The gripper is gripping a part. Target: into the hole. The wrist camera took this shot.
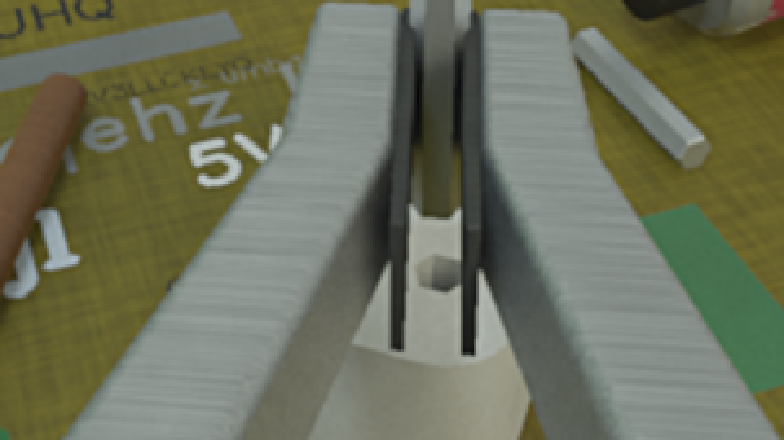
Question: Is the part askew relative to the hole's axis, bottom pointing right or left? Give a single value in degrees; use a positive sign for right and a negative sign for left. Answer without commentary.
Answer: 0
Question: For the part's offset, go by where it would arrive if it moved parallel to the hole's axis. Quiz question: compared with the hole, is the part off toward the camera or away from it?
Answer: Toward it
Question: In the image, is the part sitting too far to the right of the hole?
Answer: No
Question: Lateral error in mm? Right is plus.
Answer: -0.7 mm
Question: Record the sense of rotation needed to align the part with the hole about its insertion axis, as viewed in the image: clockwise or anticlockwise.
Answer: clockwise
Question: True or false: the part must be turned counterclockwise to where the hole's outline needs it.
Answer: False
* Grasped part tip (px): (435, 204)
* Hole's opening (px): (439, 273)
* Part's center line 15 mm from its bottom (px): (438, 102)
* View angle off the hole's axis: 46 deg
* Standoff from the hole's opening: 19.1 mm
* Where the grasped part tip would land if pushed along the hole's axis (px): (432, 324)
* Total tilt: 0 deg
